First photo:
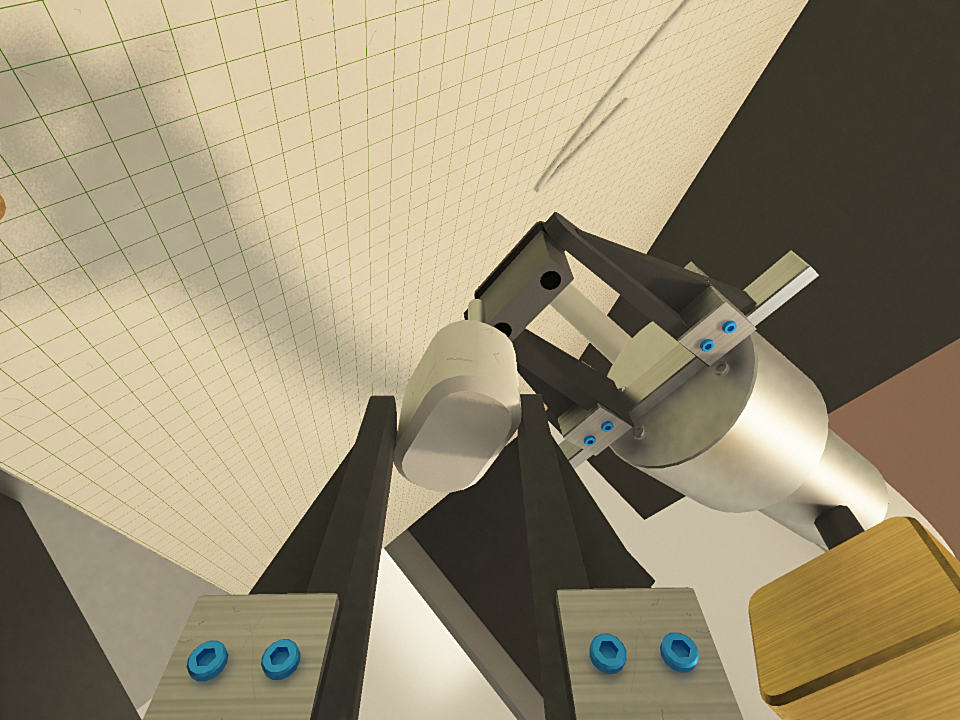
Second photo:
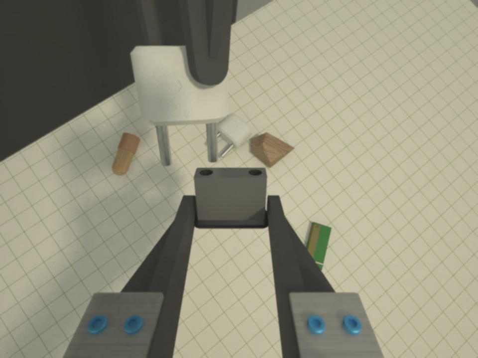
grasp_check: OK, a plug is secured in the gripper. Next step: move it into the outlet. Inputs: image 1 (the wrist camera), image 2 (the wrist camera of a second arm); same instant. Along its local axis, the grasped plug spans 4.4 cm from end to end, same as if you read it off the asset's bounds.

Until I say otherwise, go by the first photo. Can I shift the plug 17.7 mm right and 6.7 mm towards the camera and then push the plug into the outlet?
No. Turn the plug 11° clockwise, as seen from its rear end. Then make that move, and slide it straight in.

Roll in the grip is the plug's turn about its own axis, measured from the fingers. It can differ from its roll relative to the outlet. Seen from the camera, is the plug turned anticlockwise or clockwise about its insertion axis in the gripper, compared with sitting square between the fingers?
Clockwise
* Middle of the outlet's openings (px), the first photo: (525, 306)
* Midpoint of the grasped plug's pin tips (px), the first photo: (460, 333)
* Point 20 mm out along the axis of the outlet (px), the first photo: (532, 348)
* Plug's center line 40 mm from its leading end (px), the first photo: (455, 433)
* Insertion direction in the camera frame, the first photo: [-0.01, -0.56, 0.83]
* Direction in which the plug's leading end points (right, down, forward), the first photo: [-0.01, -0.56, 0.83]
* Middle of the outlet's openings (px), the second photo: (230, 172)
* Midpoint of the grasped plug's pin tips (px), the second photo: (190, 163)
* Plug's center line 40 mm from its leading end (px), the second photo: (180, 57)
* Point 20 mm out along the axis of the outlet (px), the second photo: (229, 121)
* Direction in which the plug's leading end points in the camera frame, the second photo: [0.00, 0.89, 0.46]
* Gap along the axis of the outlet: 0.2 mm
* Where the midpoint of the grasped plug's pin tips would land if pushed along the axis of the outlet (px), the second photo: (190, 163)
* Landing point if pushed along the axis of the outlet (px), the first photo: (460, 332)
